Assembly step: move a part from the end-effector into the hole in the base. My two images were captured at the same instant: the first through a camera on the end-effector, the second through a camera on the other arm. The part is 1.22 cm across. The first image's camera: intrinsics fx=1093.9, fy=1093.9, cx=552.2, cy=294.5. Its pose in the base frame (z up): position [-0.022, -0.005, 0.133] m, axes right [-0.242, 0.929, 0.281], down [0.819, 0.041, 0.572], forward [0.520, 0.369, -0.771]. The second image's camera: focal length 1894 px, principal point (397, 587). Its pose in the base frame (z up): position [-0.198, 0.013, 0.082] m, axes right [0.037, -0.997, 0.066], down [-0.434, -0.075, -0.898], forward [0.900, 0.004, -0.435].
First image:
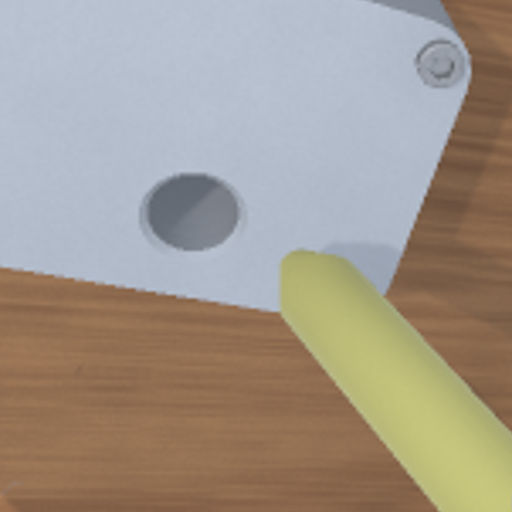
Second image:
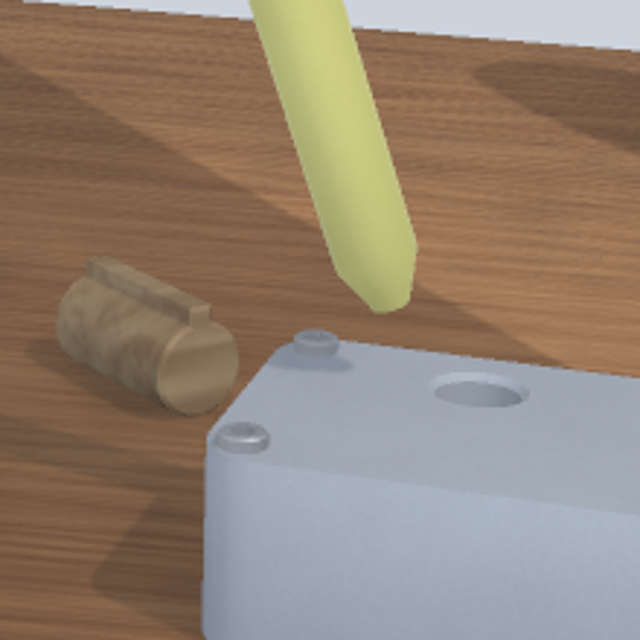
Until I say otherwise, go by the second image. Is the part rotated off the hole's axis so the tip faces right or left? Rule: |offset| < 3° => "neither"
right
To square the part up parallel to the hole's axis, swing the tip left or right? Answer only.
left
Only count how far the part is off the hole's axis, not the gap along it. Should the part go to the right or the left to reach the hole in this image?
The right
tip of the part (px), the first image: (296, 265)
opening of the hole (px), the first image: (193, 218)
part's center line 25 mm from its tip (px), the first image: (384, 366)
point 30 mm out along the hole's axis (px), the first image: (200, 342)
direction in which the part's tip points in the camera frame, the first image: [-0.59, -0.53, 0.60]
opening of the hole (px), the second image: (478, 389)
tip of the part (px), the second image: (391, 305)
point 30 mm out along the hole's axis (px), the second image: (496, 186)
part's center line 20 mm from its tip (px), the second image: (349, 172)
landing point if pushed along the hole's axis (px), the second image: (386, 383)
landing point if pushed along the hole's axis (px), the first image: (288, 222)
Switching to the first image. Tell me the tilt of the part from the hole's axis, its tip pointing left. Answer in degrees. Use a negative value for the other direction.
20
